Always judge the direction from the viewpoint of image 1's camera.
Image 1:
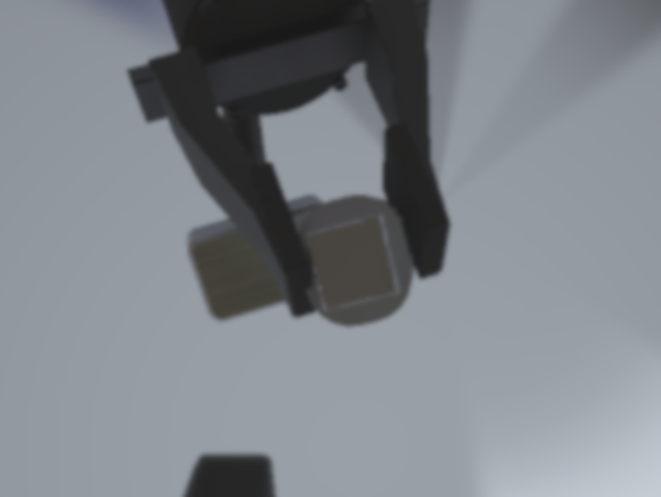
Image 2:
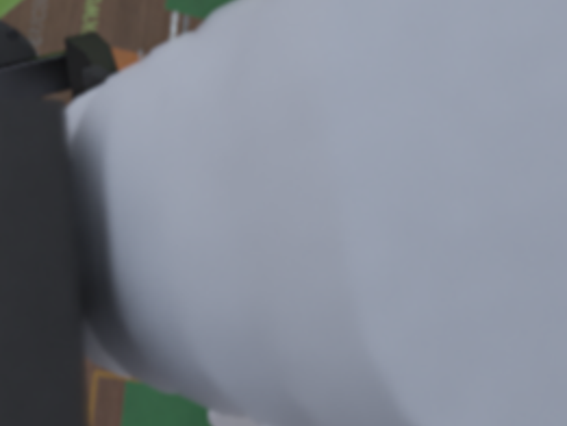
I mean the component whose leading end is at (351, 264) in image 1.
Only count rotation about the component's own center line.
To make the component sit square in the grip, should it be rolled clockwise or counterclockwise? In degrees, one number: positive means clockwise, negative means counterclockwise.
-2.2

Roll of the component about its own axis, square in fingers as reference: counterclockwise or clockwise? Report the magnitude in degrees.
2.2° clockwise
